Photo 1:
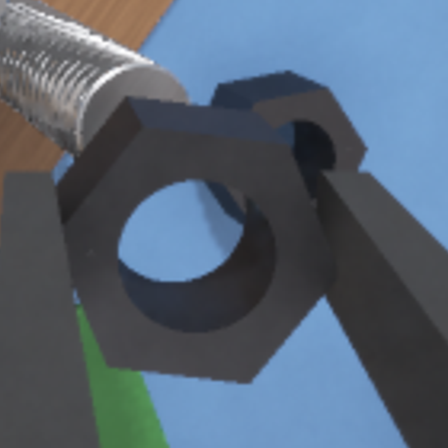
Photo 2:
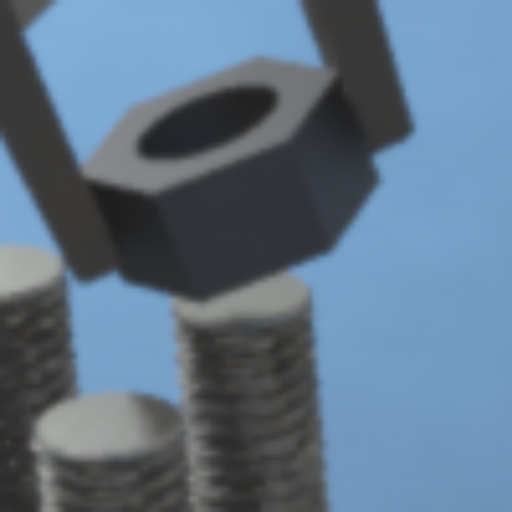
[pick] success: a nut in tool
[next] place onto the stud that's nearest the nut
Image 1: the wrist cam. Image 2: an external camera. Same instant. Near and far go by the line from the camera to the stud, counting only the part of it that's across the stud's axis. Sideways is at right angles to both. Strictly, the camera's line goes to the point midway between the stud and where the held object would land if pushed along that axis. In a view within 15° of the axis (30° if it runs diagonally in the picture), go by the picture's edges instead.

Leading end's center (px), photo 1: [174, 213]
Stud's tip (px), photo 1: [137, 126]
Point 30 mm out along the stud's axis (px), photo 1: [235, 191]
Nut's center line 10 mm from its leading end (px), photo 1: [187, 238]
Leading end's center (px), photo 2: [252, 233]
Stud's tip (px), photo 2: [240, 294]
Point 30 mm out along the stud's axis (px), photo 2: [223, 86]
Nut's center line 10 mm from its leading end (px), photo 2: [225, 168]
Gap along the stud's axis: 12.4 mm
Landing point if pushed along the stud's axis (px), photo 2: [260, 318]
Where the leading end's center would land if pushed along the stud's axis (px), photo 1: [137, 185]

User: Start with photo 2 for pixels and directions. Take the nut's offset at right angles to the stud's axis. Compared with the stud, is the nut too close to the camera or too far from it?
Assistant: Too close

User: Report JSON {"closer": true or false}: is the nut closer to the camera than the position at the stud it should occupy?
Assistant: {"closer": true}

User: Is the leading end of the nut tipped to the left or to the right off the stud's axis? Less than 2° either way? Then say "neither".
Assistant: Right

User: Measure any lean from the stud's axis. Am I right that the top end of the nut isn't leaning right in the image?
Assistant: Yes

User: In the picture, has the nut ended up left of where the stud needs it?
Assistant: No

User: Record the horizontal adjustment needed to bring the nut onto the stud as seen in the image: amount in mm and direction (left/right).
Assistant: 2.3 mm left
